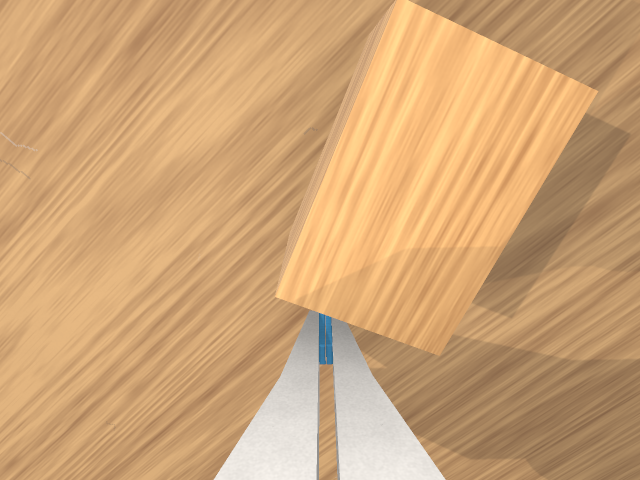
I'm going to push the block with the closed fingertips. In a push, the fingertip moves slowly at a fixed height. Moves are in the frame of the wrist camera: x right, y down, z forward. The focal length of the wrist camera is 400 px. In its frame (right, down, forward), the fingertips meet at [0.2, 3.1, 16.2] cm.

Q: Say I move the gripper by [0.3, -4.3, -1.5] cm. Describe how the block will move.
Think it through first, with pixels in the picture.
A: The push goes from [325, 317] to [333, 209].
In the picture, it goes mostly up.
The center of mass is at [401, 181]. Projected to the push's height, it's at [389, 169].
The push's line passes left of the center of mass.
Pushing up, left of the center of mass, turns it clockwise.
Answer: It slides, and turns clockwise by about 5° (seen from above).
